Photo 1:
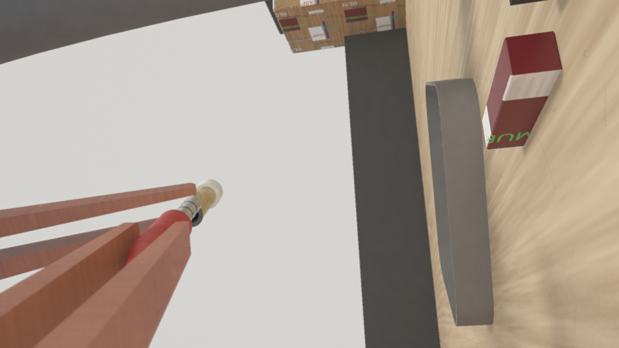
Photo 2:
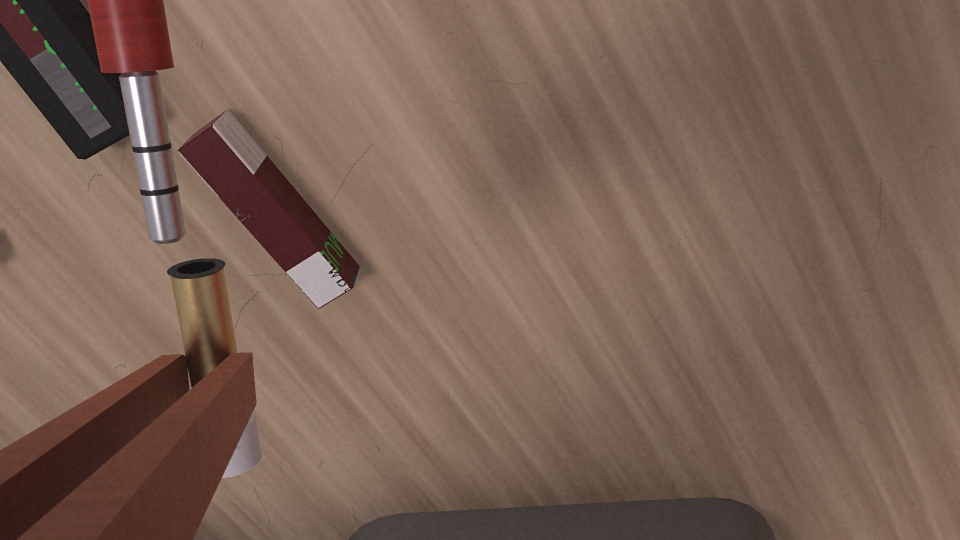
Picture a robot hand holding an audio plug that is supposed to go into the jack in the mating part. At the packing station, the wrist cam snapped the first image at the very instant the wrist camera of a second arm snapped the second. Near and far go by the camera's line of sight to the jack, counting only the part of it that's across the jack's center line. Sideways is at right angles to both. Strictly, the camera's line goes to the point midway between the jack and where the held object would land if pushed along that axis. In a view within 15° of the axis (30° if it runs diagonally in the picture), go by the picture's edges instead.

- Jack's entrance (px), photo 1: x=190, y=215
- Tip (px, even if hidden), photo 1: x=193, y=203
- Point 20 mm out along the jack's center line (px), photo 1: x=177, y=230
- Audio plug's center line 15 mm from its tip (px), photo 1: x=184, y=213
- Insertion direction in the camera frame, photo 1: [0.01, -0.20, 0.98]
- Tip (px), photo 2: x=168, y=240
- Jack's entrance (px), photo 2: x=196, y=267
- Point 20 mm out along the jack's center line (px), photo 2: x=176, y=157
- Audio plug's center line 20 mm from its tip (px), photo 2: x=148, y=129
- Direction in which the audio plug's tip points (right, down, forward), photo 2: [0.04, 0.94, 0.33]
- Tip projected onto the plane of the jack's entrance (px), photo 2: x=172, y=262
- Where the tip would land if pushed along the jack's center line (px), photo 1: x=196, y=200

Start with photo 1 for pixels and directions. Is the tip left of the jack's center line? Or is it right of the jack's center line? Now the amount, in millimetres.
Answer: Right, 2 mm

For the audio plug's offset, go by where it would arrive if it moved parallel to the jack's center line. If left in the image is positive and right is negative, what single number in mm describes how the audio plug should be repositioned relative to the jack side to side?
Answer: +2 mm

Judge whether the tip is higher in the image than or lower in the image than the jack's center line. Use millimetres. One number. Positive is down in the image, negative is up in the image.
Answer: -6

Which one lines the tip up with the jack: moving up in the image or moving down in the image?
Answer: Down
